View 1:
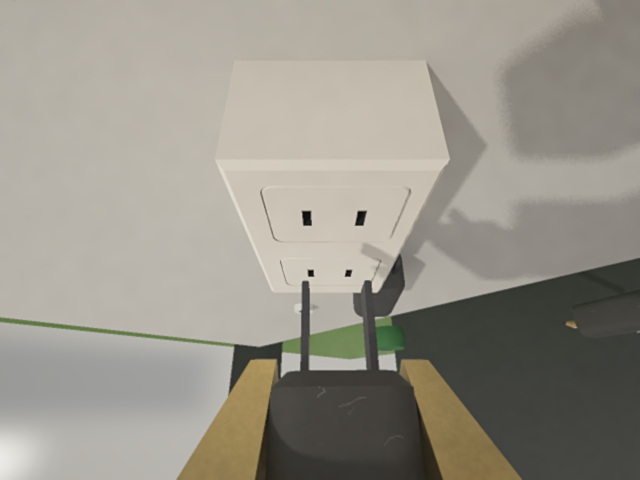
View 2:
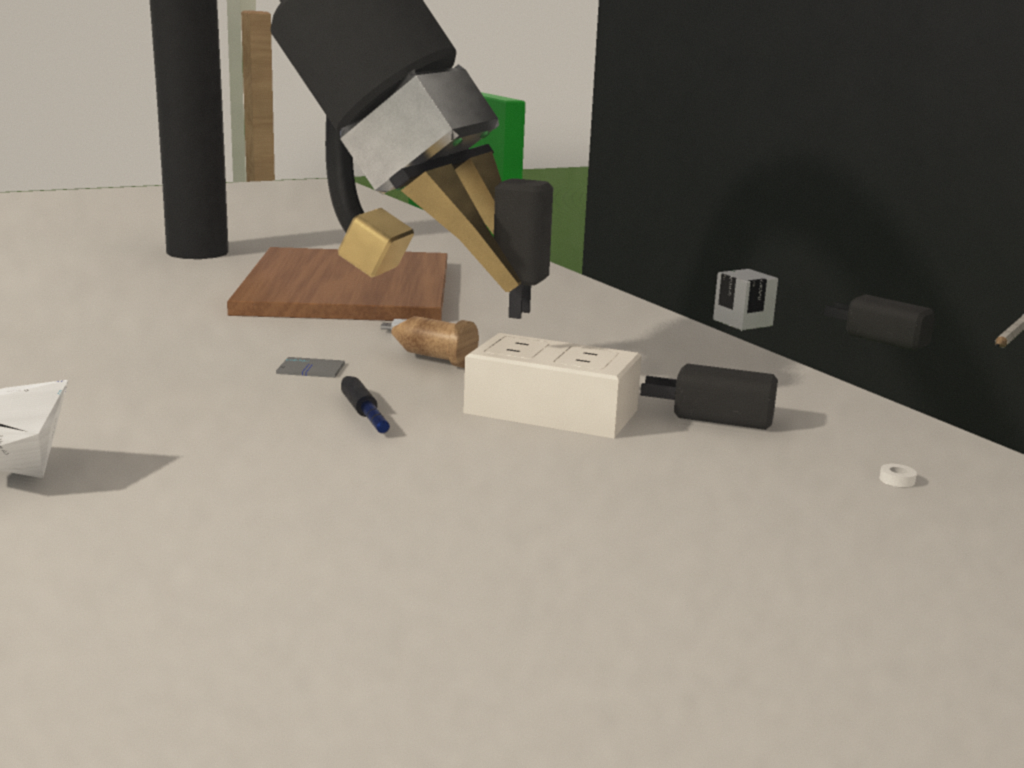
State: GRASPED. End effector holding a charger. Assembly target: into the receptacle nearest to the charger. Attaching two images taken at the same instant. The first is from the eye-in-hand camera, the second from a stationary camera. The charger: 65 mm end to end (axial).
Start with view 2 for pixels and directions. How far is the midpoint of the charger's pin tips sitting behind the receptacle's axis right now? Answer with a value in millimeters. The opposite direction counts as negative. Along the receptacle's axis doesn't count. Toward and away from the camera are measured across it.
0.1
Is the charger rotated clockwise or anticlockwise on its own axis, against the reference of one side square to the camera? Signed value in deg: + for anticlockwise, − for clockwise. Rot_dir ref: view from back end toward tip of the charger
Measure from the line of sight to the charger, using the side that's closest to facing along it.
-19
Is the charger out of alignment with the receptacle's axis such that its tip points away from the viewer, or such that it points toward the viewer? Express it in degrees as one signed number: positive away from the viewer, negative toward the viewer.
-1
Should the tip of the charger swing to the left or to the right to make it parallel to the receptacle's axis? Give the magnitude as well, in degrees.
0°
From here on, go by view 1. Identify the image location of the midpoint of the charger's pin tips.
(335, 284)
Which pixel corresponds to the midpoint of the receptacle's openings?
(333, 218)
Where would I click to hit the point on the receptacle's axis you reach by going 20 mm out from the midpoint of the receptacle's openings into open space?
(335, 301)
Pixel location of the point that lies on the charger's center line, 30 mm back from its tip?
(341, 454)
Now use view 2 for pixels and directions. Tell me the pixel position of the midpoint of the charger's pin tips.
(519, 315)
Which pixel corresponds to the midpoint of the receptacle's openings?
(517, 347)
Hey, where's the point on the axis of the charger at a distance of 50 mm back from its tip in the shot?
(523, 214)
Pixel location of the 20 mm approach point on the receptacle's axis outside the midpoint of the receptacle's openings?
(519, 308)
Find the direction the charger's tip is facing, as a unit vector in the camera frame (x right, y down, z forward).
[-0.04, 0.95, 0.31]
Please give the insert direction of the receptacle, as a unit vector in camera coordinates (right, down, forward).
[-0.04, 0.95, 0.32]
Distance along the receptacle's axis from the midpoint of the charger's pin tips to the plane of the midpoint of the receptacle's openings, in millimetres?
16.4 mm
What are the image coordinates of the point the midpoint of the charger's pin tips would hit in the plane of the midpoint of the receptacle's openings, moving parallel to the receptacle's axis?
(517, 347)
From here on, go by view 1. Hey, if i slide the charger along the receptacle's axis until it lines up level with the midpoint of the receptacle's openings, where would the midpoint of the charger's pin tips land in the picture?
(334, 218)
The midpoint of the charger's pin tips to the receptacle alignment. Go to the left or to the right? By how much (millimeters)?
Left, 0.1 mm
